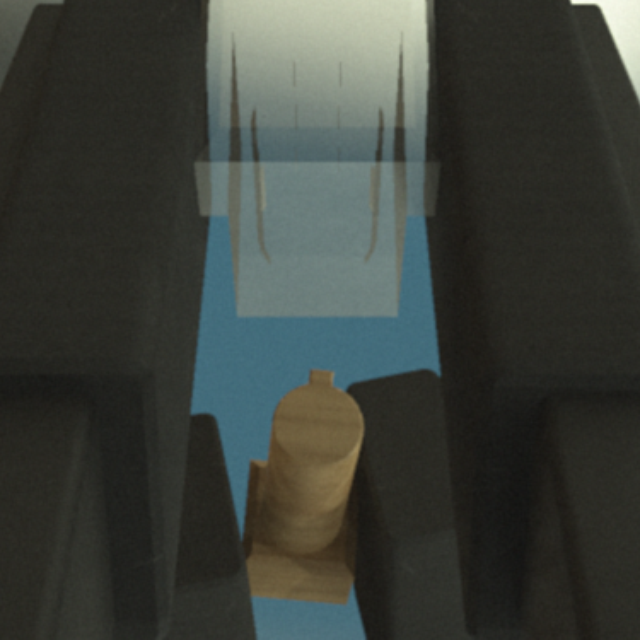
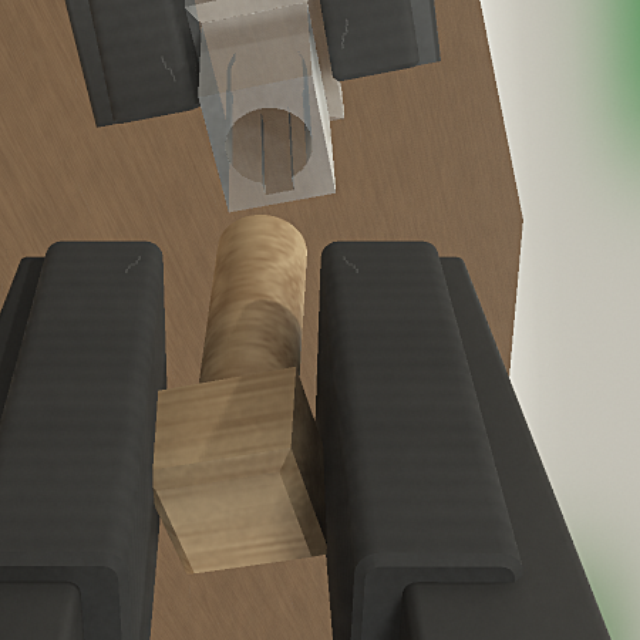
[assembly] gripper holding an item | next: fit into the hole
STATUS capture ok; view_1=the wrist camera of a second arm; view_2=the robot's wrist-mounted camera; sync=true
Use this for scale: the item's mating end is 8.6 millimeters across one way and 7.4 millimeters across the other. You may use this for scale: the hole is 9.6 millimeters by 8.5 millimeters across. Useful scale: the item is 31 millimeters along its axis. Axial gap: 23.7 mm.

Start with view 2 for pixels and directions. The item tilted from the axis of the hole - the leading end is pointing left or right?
right
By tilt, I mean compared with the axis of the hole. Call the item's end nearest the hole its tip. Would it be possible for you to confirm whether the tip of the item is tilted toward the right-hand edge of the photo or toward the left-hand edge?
It is tilted toward the right-hand edge.
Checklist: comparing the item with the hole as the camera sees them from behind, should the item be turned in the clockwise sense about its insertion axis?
Yes
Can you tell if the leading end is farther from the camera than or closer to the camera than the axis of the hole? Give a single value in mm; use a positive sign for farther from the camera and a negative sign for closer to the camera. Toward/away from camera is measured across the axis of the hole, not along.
-4
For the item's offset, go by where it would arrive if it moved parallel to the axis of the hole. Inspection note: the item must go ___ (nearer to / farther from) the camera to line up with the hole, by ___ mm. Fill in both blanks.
Farther from, 4 mm
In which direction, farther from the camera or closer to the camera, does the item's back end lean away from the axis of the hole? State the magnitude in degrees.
1° farther
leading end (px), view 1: (317, 424)
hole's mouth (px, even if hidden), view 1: (317, 231)
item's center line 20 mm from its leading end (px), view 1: (302, 510)
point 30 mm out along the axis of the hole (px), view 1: (317, 403)
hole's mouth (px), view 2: (268, 146)
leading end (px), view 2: (262, 250)
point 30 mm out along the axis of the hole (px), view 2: (273, 340)
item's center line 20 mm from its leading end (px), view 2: (246, 415)
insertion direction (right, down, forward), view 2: [0.01, -0.67, 0.75]
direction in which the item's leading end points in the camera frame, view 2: [0.08, -0.68, 0.73]
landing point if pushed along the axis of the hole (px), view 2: (259, 105)
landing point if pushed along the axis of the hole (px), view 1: (317, 289)
